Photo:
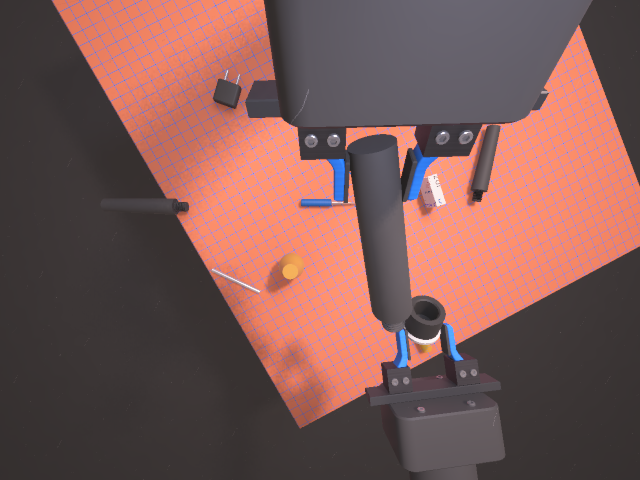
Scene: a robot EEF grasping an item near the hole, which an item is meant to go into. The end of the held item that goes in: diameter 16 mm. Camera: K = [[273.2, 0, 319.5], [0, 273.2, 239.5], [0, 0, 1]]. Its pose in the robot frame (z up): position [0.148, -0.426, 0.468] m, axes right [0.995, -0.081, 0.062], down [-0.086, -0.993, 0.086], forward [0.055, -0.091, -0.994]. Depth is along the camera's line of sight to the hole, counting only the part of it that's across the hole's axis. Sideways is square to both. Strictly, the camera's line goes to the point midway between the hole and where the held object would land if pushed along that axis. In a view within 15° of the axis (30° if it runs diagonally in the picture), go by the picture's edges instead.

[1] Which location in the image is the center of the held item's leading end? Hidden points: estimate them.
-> [393, 323]
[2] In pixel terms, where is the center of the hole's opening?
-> [426, 309]
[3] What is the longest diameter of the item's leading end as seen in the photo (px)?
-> 22
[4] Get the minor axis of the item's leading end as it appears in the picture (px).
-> 18
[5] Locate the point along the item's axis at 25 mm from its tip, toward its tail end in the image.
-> [390, 299]
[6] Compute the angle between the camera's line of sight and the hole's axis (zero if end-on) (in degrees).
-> 40
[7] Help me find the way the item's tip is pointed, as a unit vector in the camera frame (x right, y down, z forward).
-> [0.23, 0.77, 0.59]
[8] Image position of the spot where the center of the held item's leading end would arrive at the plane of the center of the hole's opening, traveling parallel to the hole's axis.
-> [393, 324]
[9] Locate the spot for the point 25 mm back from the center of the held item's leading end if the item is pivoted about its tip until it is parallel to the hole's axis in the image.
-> [399, 300]
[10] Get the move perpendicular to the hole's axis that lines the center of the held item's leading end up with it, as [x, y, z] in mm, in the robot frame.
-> [27.5, 5.2, -7.5]
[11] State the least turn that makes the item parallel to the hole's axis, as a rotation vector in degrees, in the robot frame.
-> [3, 6, -9]
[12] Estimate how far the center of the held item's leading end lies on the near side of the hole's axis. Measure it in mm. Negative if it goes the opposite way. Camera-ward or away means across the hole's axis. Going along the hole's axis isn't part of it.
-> 23
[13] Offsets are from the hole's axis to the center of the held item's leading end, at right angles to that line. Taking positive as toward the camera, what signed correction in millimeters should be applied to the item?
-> -23 mm
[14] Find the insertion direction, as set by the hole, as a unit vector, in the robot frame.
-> [0.00, -0.82, -0.57]
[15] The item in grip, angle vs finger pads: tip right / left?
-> right
